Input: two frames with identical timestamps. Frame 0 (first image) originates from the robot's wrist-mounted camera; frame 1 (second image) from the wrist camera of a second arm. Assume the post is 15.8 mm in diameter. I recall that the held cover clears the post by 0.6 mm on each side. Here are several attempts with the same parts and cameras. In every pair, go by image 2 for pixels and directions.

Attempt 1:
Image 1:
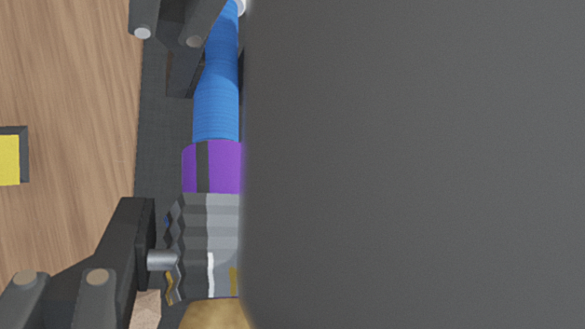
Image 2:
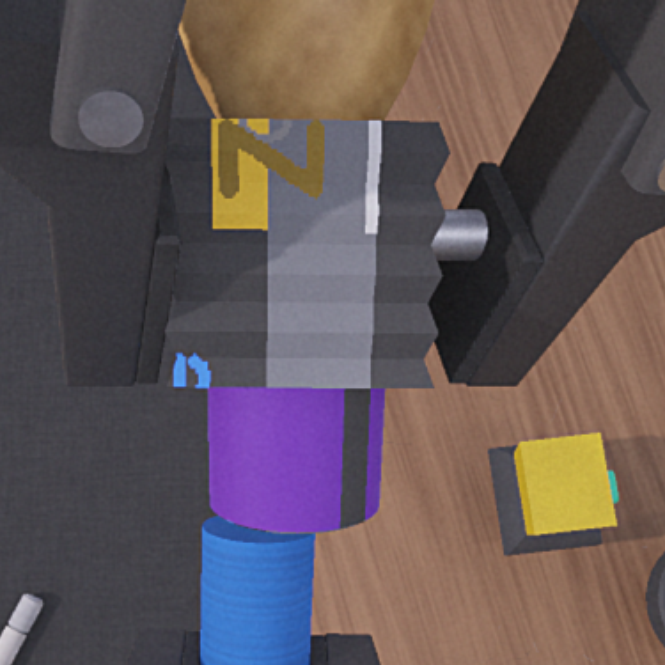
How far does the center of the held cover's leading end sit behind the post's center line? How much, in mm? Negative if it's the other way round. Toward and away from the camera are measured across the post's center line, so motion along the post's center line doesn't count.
-15
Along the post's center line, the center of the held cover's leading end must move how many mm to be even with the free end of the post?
7 mm

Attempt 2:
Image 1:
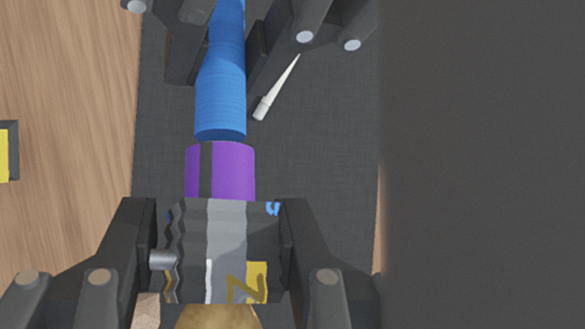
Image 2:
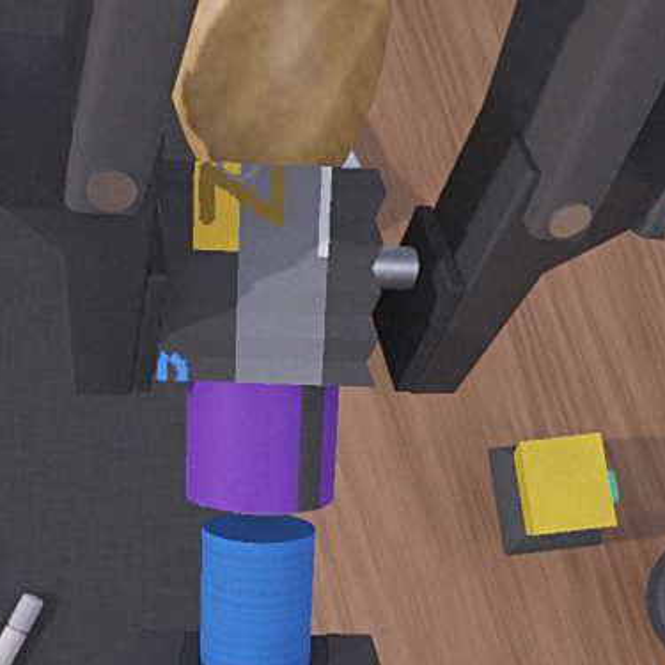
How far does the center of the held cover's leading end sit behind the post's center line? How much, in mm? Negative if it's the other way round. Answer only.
0
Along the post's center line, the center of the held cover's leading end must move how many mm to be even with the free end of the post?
4 mm

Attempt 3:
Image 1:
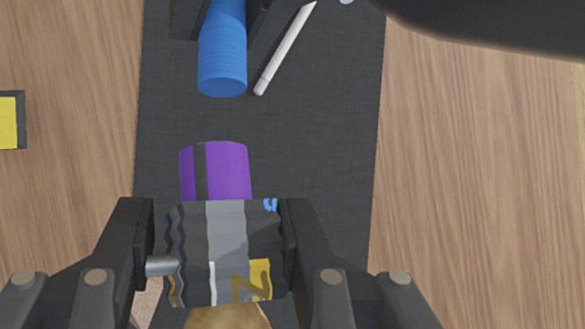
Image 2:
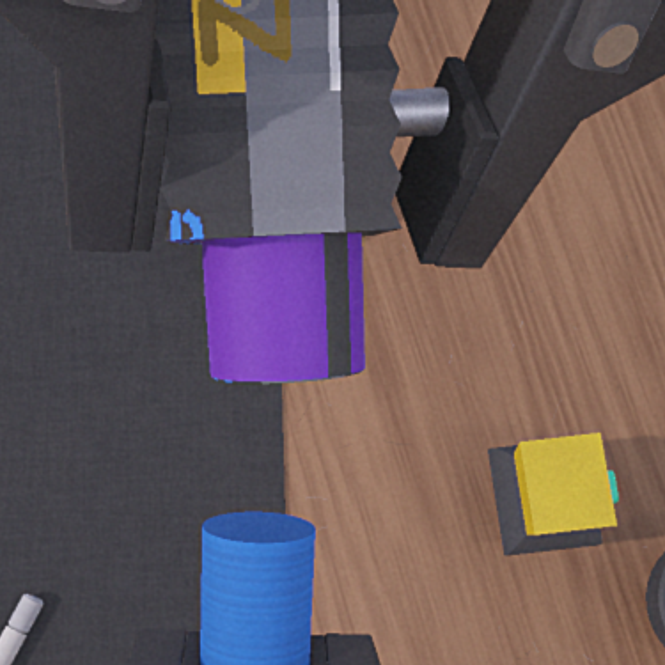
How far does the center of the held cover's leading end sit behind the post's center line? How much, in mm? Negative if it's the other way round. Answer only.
-2
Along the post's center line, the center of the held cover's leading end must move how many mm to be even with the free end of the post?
22 mm
